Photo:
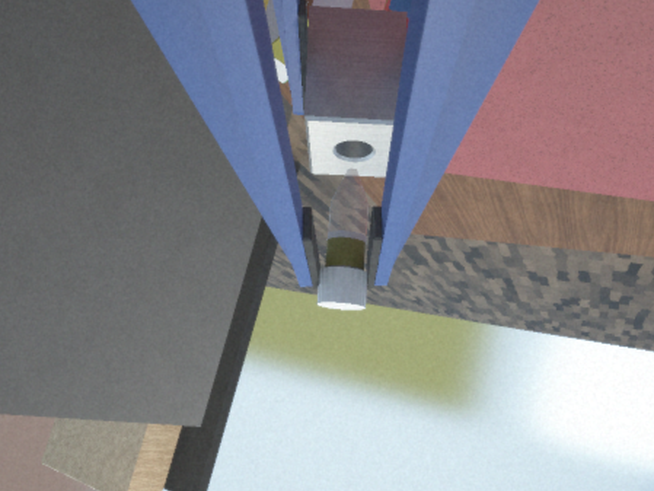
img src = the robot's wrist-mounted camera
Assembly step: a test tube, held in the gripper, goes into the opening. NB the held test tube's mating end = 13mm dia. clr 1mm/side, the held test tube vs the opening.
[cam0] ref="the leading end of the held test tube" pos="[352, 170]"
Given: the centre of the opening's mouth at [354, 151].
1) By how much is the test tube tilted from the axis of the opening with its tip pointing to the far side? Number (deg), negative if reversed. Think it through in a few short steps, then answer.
Tip at [352, 170]
30 mm back along its center line: [345, 257]
If it were straight, that would be at [350, 255]
The difference has a component of 1.7 px to the far side
At about 0.88 px/mm, that's 1.7 / 0.88 = 1.9 mm
Its back end leans asin(1.9 / 30) = 4° that way, so its tip points to the near side
Final answer: -4
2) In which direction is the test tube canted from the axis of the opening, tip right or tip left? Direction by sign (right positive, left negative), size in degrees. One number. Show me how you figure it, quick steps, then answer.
Tip at [352, 170]
30 mm back along its center line: [345, 257]
If it were straight, that would be at [350, 255]
The difference has a component of 4.7 px left
At about 3.0 px/mm, that's 4.7 / 3.0 = 1.6 mm
Its back end leans asin(1.6 / 30) = 3° that way, so its tip points right
Final answer: +3
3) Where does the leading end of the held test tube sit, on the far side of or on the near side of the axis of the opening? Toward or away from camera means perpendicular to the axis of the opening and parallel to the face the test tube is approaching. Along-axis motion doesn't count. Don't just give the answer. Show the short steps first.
Tip at [352, 170], opening at [354, 151]
Gap along the axis ≈ 20.8 mm
Pushed straight in, it lands at [354, 113]
Its miss has a component of 37.9 px to the near side
Scale that way ≈ 1.44 px/mm
Offset = 37.9 / 1.44 = 26.3 mm
Final answer: Near side
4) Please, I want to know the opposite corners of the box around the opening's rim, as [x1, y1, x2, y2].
[335, 142, 372, 160]
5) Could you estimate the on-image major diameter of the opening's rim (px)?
37 px
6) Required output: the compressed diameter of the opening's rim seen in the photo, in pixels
19 px
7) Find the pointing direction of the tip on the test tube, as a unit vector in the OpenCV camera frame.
[0.08, -0.99, 0.08]
